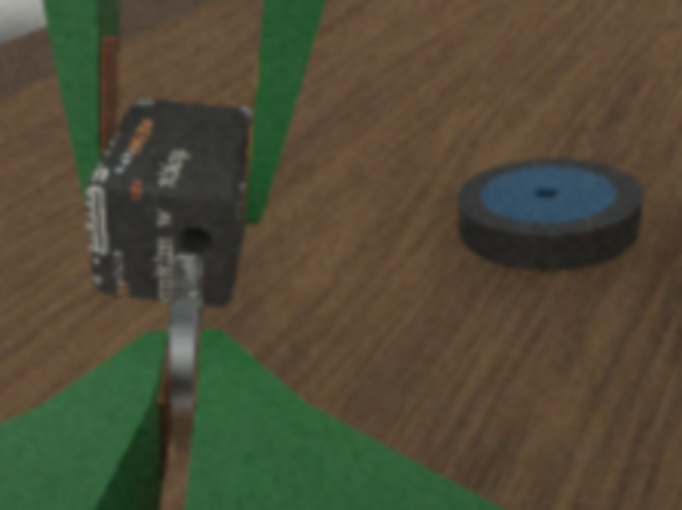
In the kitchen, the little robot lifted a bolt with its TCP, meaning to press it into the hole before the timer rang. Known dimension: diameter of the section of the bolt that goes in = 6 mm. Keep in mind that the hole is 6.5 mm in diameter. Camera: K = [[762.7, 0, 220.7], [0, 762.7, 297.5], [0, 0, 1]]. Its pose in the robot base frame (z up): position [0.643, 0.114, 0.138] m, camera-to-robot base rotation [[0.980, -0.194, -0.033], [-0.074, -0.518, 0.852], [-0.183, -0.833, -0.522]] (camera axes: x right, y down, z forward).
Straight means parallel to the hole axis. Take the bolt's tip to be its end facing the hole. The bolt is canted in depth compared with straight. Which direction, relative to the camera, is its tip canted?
Toward the camera
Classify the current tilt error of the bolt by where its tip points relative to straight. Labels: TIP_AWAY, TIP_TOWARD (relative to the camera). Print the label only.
TIP_TOWARD
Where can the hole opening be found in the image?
(195, 241)
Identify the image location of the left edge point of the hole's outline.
(179, 237)
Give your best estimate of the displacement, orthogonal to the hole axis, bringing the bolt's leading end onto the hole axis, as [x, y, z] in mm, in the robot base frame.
[-0.2, 0.2, -1.8]
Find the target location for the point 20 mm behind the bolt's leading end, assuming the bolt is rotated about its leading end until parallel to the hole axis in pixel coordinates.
(165, 337)
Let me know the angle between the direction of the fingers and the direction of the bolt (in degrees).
44
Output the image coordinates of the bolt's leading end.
(186, 263)
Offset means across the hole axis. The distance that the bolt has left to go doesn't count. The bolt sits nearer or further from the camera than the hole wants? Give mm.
Nearer, 1.7 mm.
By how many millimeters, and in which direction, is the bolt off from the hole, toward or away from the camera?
1.7 mm toward the camera
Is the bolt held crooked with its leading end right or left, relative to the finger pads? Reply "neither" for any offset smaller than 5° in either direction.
neither
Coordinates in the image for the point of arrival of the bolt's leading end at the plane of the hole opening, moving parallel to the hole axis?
(195, 234)
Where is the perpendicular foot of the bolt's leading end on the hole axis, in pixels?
(187, 271)
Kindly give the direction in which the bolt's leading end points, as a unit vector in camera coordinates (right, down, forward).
[-0.02, -0.84, 0.54]
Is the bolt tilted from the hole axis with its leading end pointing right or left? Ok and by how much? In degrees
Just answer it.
13° left
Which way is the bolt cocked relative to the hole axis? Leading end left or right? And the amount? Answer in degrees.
13° left
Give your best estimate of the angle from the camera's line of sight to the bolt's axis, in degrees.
55
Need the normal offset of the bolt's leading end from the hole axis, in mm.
1.8
